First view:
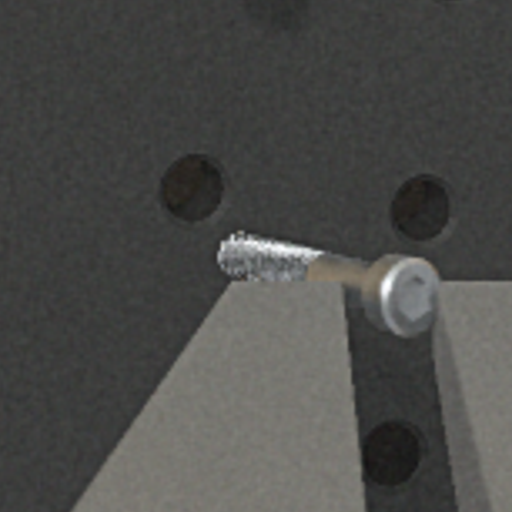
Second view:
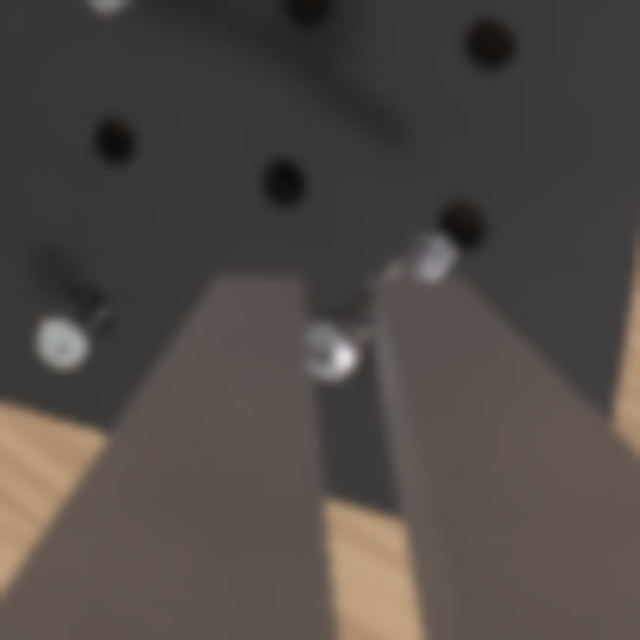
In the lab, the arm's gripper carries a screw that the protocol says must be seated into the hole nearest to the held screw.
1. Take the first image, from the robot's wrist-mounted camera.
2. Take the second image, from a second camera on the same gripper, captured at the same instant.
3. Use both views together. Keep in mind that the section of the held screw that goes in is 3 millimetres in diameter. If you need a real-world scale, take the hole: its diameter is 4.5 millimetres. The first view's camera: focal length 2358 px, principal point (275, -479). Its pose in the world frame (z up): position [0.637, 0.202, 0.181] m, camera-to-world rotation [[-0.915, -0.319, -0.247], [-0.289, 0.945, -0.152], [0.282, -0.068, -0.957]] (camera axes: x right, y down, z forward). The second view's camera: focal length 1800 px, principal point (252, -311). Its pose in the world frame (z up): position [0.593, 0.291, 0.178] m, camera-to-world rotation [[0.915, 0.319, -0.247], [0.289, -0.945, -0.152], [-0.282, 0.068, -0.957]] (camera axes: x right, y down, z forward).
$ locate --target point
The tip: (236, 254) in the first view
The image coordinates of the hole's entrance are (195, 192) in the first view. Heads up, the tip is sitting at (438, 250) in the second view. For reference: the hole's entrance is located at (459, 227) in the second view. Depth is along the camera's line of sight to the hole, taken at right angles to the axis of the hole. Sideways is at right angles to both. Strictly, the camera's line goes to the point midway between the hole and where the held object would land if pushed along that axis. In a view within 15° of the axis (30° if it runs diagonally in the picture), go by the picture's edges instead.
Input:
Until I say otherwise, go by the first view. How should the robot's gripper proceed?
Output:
Tilt the screw's rear end 16 degrees left and 4 degrees down in the image, pivoting on its tip. Move the screw 1.9 mm up in the image. Then slide it straight in.
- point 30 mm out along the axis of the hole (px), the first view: (320, 294)
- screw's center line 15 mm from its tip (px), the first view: (363, 285)
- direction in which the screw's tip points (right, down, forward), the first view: [-0.54, 0.13, 0.83]
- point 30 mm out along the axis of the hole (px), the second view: (394, 362)
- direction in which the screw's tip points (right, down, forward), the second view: [0.54, -0.13, 0.83]
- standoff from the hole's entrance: 11.1 mm
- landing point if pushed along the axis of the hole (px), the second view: (459, 207)
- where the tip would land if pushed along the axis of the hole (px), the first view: (195, 219)
